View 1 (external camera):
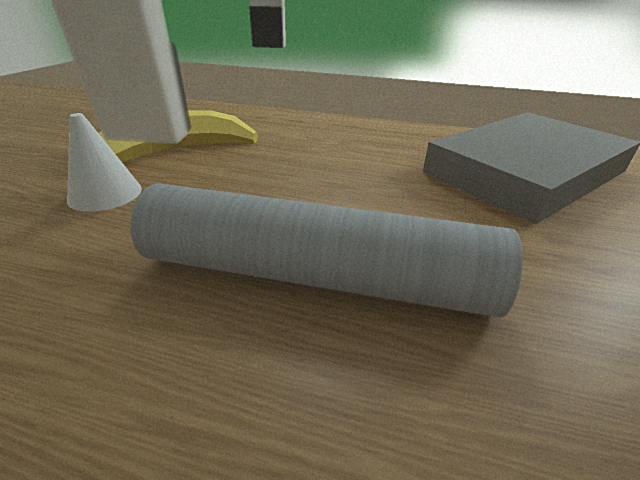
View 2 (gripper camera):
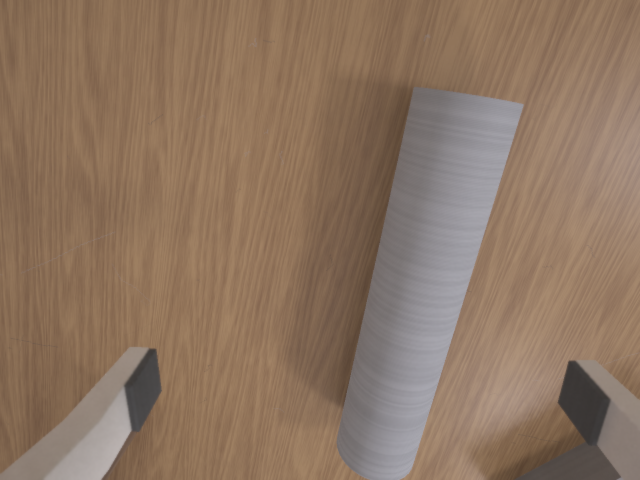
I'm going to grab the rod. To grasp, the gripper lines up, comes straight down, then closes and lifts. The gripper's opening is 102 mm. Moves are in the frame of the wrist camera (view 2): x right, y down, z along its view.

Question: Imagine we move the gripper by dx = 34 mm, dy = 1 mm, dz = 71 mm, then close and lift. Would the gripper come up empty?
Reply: Yes.

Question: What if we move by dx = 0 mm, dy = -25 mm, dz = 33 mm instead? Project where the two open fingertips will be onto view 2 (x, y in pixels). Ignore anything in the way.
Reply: [197, 264] and [505, 273]

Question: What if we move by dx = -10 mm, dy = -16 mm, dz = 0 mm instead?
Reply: [120, 305] and [522, 316]

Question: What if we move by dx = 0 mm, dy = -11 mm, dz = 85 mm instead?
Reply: [230, 288] and [454, 294]

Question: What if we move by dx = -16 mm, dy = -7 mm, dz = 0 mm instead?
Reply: [98, 342] and [500, 353]
